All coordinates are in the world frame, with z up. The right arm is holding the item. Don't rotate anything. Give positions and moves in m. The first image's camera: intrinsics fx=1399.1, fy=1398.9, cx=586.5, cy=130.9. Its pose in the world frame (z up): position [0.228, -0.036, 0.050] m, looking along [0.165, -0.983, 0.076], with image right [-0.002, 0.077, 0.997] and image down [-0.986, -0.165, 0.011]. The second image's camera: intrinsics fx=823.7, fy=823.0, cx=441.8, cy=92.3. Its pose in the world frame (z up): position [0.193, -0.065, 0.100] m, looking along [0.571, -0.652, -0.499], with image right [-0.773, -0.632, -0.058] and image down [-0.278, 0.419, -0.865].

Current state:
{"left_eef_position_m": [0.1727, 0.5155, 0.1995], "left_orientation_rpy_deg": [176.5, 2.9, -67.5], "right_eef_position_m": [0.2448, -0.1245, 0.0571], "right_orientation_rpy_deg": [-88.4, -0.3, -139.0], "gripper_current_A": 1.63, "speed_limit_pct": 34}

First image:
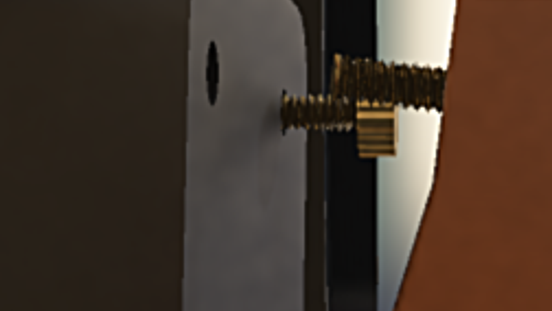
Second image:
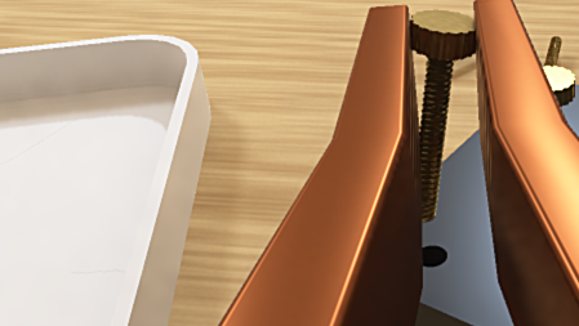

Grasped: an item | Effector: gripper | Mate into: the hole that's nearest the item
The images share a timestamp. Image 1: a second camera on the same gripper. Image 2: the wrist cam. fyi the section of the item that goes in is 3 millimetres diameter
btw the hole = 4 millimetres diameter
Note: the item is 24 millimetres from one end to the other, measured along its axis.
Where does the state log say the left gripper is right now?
[0.1727, 0.5155, 0.1995]

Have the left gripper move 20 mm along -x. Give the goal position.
[0.1527, 0.5155, 0.1995]

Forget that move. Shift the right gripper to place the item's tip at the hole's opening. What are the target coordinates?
[0.2453, -0.1259, 0.0498]
